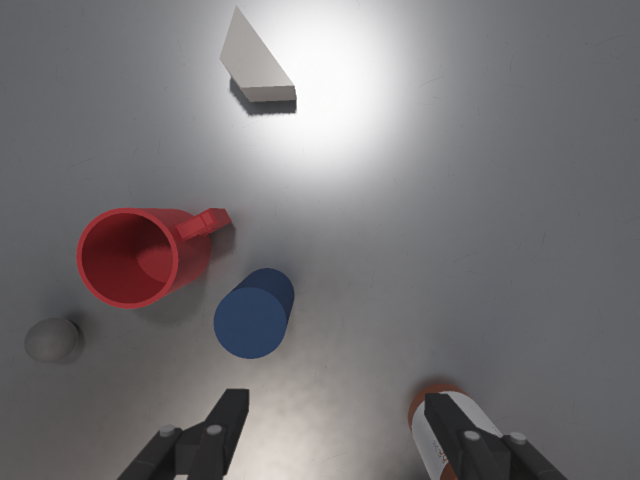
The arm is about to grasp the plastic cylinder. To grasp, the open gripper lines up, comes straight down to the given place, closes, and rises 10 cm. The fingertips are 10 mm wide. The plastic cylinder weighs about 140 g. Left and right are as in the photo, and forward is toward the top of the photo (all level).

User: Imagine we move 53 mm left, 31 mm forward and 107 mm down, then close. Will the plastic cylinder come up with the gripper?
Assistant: No

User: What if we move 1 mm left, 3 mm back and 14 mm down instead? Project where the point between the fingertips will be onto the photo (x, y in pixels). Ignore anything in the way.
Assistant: [333, 393]

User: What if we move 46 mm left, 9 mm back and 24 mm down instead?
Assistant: [239, 396]
